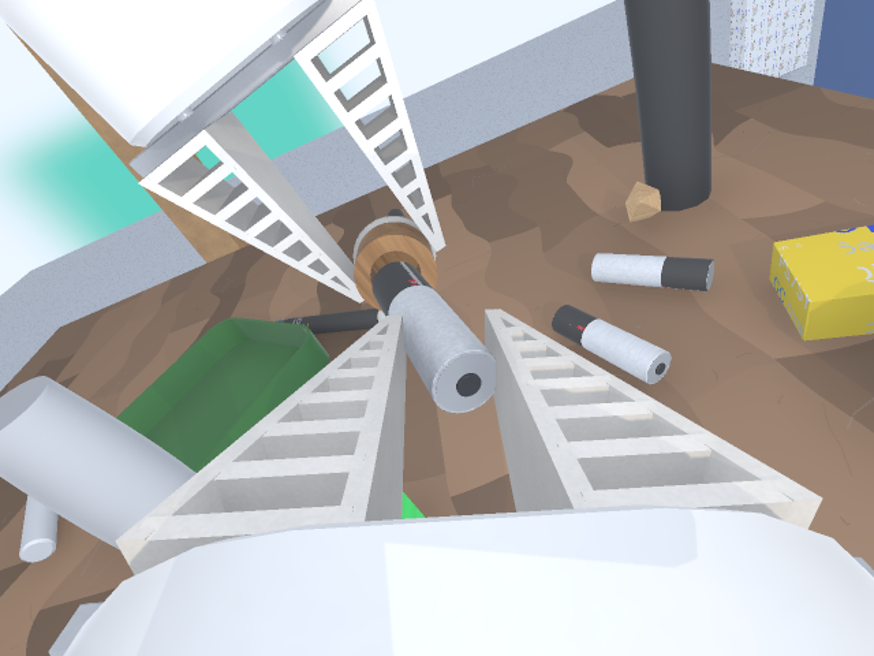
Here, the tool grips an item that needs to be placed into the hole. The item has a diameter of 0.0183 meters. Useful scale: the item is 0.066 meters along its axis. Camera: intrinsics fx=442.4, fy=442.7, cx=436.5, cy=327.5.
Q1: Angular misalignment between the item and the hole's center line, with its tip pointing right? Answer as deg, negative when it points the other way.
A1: -14

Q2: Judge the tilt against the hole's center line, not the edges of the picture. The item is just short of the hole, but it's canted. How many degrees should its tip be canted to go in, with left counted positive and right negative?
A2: -14°
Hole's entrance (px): (396, 275)
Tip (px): (396, 285)
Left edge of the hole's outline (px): (370, 276)
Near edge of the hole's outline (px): (394, 251)
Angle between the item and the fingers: 18 deg
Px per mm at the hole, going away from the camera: 2.5
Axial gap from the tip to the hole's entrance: 8.6 mm
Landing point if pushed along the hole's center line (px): (396, 276)
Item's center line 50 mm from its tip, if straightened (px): (400, 356)
